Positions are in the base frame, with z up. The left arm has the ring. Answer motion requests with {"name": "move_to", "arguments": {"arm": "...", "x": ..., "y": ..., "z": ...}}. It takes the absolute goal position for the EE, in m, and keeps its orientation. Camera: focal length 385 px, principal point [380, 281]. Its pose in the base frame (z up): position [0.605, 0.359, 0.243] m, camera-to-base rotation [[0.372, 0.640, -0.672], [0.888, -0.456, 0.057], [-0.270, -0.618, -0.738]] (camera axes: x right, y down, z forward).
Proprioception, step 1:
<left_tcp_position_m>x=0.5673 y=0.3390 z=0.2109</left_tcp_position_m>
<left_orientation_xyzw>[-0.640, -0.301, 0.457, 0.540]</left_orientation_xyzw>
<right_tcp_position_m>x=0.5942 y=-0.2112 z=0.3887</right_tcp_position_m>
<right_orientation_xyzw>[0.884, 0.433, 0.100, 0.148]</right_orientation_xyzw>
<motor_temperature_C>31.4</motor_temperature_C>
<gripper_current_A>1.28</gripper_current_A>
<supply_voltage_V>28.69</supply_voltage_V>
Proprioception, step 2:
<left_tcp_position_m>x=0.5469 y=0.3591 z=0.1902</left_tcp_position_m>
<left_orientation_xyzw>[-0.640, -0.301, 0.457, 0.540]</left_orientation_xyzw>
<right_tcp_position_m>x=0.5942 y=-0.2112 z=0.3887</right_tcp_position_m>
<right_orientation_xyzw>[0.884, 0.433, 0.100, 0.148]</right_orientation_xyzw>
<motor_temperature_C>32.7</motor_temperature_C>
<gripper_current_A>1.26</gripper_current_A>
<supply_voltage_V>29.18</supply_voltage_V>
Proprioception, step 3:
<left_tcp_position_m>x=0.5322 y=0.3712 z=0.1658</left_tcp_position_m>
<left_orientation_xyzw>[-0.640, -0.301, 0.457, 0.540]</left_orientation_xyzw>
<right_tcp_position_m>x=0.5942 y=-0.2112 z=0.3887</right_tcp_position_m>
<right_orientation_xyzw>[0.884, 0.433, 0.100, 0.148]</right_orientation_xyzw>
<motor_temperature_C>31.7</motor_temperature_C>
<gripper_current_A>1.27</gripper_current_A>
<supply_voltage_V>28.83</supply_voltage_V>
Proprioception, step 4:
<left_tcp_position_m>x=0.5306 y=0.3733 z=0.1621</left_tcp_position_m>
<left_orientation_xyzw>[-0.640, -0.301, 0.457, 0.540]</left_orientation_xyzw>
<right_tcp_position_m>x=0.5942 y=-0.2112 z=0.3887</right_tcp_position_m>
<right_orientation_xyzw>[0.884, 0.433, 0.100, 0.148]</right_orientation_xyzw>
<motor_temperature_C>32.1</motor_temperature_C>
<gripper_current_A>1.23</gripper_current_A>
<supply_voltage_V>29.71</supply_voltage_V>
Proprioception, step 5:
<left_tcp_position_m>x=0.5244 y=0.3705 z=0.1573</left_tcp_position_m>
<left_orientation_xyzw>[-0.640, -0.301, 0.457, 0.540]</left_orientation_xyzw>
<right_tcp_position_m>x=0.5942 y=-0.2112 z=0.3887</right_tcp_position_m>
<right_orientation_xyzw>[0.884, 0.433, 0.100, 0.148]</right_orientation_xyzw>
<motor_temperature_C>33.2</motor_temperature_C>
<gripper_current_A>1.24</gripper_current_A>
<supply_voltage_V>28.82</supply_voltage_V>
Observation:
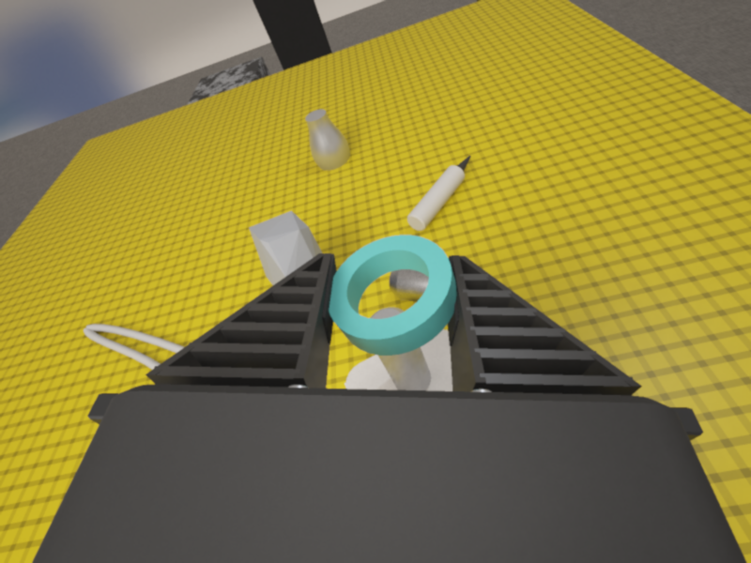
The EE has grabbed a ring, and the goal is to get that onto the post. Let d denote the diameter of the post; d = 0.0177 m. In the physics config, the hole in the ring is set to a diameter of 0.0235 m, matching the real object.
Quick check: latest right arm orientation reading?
[0.884, 0.433, 0.100, 0.148]

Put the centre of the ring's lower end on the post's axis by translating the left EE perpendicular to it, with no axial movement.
{"name": "move_to", "arguments": {"arm": "left", "x": 0.5057, "y": 0.3657, "z": 0.1573}}
